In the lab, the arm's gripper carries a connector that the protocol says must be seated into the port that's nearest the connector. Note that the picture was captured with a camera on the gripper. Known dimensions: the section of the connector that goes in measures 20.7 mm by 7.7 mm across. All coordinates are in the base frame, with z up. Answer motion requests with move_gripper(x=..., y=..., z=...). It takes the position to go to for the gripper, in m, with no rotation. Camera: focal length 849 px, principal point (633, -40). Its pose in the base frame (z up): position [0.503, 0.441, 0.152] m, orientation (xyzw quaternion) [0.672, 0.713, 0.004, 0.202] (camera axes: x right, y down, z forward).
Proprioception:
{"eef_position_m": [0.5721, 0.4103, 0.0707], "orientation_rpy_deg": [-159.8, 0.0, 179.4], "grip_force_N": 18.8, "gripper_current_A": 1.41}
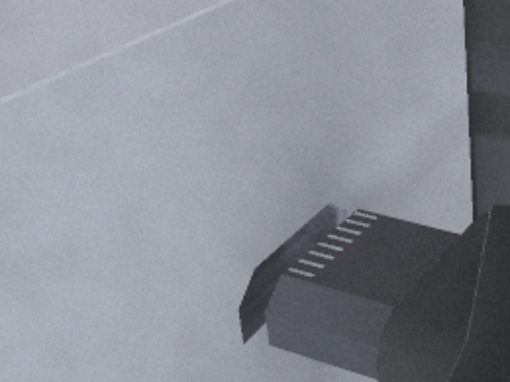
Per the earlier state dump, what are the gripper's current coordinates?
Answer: [0.5721, 0.4103, 0.0707]
